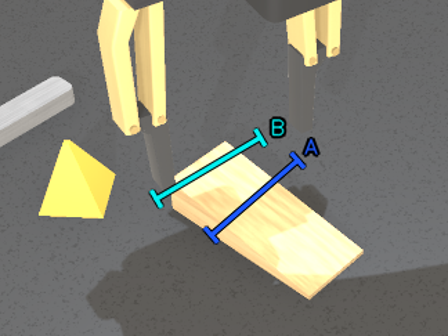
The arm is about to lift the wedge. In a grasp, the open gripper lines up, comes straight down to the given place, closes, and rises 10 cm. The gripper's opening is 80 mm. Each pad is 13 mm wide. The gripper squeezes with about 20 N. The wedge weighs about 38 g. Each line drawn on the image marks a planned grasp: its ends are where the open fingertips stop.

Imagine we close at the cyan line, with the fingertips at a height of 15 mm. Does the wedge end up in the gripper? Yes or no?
Yes
